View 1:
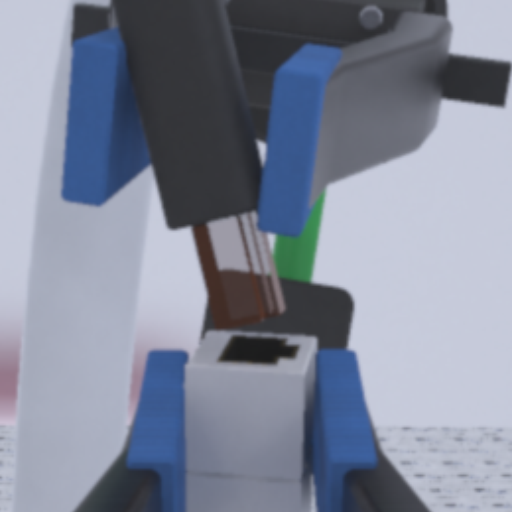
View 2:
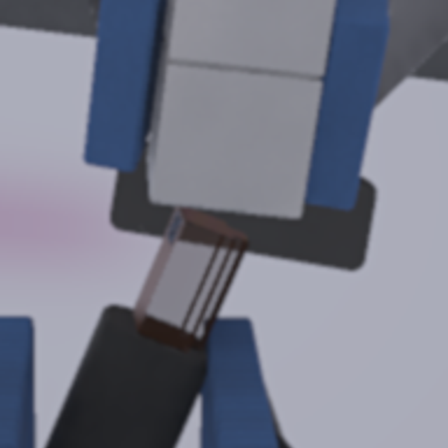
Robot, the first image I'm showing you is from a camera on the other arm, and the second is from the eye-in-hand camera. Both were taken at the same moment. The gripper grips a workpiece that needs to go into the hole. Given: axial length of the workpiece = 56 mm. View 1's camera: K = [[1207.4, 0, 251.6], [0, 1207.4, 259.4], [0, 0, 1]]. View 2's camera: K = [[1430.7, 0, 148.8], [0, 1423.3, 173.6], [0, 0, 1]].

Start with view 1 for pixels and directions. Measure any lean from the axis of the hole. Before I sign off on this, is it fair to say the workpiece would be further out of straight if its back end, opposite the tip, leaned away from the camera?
Yes
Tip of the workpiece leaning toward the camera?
Yes
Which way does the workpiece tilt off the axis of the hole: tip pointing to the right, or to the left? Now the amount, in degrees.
15° right
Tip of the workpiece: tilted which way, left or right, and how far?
15° to the right
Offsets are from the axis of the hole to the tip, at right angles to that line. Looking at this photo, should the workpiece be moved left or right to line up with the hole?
It should be moved right.
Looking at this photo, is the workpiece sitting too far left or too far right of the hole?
It's sitting too far left.
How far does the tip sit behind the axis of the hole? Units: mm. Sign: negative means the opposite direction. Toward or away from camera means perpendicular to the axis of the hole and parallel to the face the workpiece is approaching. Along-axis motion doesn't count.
-4
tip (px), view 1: (246, 321)
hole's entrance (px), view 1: (253, 349)
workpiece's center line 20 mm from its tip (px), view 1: (212, 184)
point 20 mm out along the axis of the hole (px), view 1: (256, 215)
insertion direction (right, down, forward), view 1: [-0.02, 0.97, 0.23]
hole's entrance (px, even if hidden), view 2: (219, 189)
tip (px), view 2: (206, 221)
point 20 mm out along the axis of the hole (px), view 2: (197, 344)
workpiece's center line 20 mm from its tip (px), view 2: (143, 367)
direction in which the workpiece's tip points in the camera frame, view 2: [0.39, -0.91, -0.13]
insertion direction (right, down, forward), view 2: [0.12, -0.95, -0.28]
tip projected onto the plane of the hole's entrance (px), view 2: (212, 177)
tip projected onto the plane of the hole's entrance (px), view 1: (245, 358)
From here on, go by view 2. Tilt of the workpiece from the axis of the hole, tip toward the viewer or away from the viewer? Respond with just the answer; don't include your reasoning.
away
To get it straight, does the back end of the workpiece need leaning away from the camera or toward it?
Away from the camera
